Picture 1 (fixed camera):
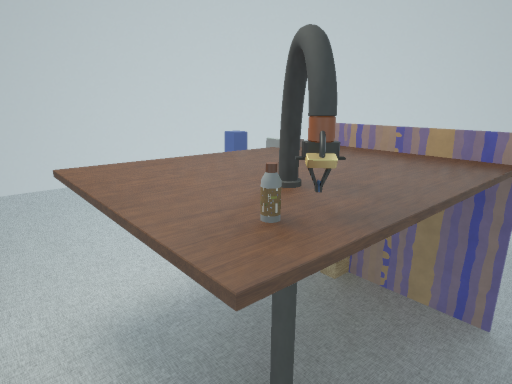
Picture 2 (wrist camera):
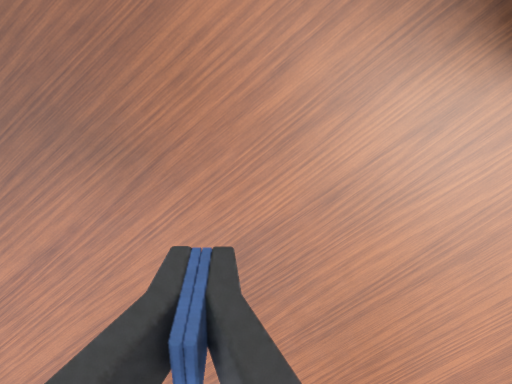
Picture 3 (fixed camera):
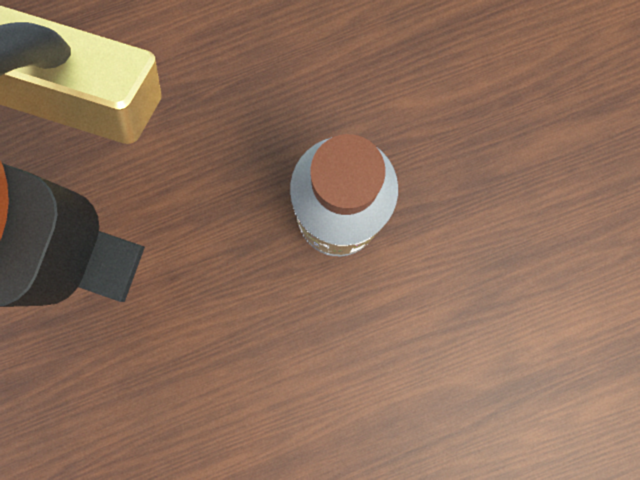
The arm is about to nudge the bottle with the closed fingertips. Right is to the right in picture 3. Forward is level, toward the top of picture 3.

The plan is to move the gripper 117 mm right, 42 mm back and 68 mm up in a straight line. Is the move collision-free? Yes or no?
Yes
